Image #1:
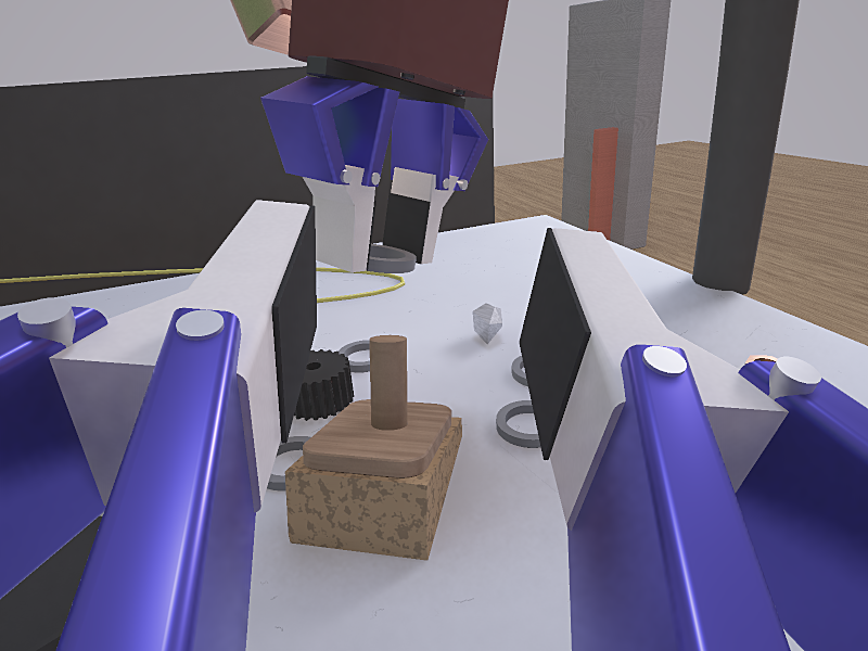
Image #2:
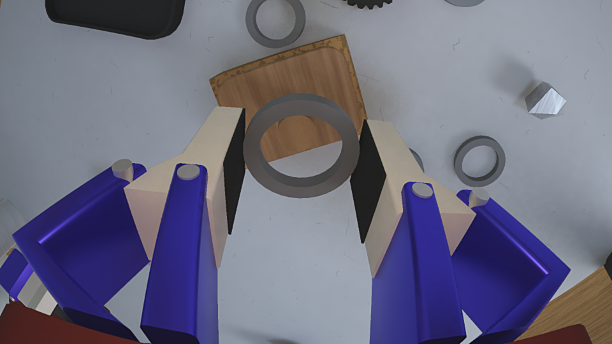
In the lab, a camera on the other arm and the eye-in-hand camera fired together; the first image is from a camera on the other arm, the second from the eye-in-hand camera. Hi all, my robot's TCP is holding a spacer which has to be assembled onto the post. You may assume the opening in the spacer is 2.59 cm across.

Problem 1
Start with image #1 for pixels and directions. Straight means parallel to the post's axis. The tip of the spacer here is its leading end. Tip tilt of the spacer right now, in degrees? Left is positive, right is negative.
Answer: +8°
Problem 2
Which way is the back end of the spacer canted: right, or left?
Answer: It's canted right.
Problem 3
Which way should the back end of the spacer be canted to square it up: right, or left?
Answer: It should be canted left.
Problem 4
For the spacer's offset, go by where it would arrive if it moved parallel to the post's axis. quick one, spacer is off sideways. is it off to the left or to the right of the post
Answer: to the left
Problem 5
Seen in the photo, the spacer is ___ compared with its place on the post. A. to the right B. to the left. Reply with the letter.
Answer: B
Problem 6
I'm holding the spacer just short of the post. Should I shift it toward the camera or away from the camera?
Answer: I should shift it toward the camera.
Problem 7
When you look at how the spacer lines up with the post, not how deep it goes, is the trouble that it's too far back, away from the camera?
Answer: Yes
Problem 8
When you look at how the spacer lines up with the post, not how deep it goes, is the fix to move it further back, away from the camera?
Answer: No
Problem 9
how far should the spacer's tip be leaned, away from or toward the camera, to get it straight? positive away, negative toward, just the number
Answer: -8°
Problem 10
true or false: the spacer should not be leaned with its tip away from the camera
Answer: true
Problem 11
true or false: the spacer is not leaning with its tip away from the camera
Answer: false
